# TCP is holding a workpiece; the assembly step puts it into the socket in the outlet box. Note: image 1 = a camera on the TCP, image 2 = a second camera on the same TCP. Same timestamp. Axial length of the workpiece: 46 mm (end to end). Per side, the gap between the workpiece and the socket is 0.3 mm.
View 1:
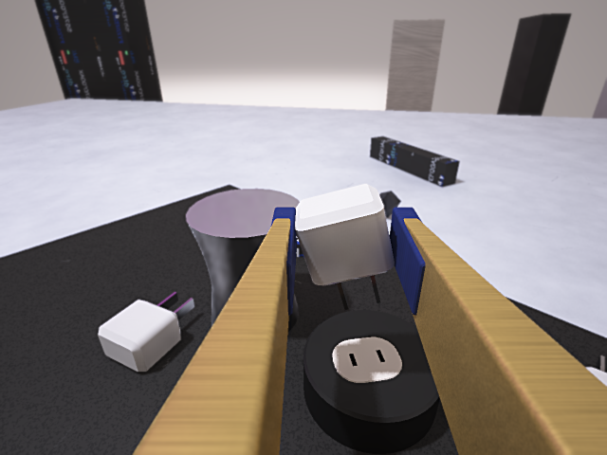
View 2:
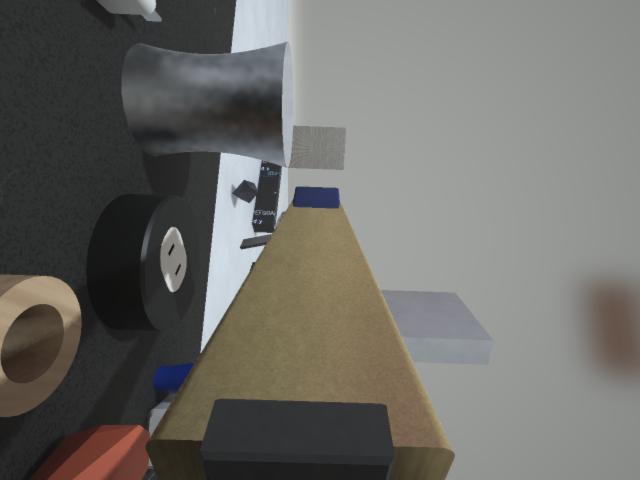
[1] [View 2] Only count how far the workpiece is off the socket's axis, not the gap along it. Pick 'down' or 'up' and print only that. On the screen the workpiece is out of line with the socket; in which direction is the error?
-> up
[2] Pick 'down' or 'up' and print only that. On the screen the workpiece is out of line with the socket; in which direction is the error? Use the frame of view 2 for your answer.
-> up
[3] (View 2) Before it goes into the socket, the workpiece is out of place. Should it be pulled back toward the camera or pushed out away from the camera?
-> Pushed out
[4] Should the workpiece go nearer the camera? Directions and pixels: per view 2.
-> No
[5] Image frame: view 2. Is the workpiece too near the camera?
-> Yes
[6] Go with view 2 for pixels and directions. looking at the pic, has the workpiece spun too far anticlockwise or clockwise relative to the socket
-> clockwise
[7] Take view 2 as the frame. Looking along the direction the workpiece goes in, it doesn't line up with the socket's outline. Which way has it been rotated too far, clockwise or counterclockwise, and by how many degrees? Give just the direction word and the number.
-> clockwise 9.5
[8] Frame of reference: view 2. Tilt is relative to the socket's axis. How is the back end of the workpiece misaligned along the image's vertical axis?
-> Tilted up
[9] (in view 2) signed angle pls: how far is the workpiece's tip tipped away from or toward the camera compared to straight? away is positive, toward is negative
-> +10.5°
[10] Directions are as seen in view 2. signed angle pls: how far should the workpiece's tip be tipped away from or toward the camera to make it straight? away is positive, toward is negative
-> -10.5°
